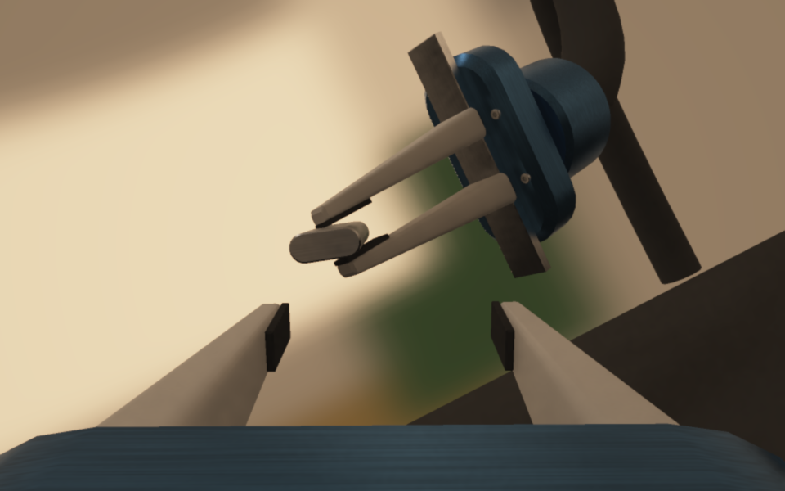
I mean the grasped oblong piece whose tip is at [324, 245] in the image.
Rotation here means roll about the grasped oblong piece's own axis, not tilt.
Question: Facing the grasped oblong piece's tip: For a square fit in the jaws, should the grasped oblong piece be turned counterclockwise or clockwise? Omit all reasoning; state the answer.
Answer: Counterclockwise
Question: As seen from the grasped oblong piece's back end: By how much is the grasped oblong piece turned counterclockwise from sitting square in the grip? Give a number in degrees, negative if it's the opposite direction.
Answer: +18
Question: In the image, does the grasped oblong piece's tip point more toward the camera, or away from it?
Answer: Toward
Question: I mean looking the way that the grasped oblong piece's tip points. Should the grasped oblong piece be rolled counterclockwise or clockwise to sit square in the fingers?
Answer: Clockwise
